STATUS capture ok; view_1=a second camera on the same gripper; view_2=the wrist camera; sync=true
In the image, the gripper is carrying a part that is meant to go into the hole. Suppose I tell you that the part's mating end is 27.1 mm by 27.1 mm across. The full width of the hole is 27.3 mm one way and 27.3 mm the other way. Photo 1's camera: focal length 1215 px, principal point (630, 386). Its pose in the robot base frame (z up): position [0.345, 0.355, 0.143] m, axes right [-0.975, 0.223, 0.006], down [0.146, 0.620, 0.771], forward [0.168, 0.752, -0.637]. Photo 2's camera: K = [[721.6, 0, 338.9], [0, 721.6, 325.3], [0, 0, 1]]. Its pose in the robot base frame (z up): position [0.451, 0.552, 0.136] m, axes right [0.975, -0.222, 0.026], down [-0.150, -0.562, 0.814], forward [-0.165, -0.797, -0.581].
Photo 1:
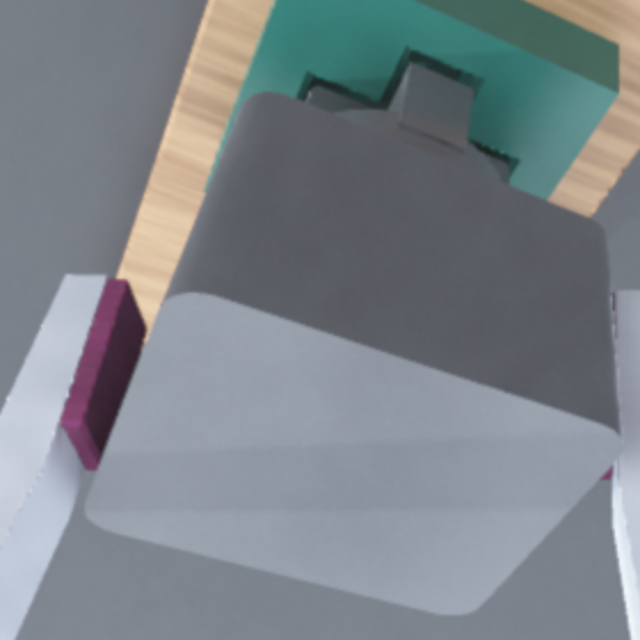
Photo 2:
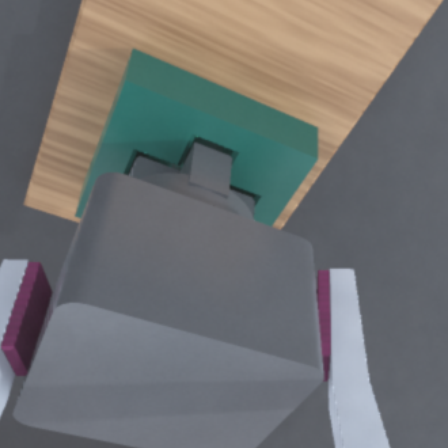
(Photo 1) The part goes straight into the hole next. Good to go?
Yes. It's lined up and straight, so slide it straight in.

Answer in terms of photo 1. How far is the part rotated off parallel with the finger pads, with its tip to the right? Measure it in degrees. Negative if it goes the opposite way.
1

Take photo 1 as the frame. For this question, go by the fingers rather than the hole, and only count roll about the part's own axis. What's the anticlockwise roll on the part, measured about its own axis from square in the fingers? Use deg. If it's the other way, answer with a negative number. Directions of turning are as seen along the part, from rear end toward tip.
-26

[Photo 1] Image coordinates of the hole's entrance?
(403, 144)

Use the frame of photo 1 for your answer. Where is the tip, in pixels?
(403, 146)

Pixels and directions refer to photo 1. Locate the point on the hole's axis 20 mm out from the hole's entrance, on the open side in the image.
(384, 251)

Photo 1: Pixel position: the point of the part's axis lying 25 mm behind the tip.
(379, 283)

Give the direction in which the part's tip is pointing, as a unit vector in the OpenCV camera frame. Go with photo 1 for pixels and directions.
[-0.01, -0.77, 0.63]

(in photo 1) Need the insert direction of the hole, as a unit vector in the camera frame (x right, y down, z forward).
[-0.01, -0.77, 0.64]

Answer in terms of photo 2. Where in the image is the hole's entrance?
(191, 188)

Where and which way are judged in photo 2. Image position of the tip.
(191, 189)

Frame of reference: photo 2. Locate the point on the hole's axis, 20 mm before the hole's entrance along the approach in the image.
(183, 256)

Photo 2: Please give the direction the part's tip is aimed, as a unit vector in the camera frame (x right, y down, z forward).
[-0.03, -0.81, 0.58]

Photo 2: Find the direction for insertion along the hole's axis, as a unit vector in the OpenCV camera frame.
[-0.03, -0.81, 0.58]

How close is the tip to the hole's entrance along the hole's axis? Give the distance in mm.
0 mm

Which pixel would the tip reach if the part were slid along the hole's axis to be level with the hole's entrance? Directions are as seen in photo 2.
(191, 188)

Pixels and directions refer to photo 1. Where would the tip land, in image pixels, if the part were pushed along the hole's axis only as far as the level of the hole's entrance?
(403, 145)
